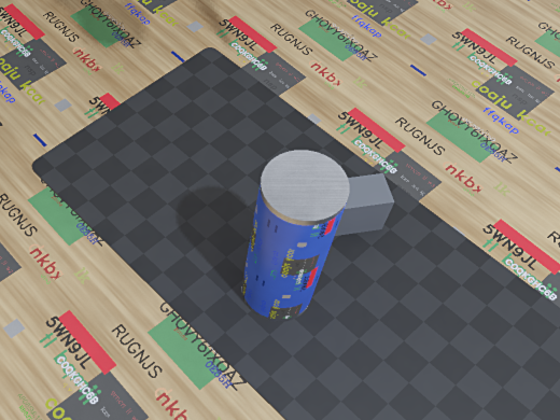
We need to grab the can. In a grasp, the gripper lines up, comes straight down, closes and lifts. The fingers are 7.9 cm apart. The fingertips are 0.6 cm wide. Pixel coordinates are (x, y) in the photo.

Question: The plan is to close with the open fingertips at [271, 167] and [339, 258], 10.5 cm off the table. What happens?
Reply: It's held firmly, and lifts cleanly.
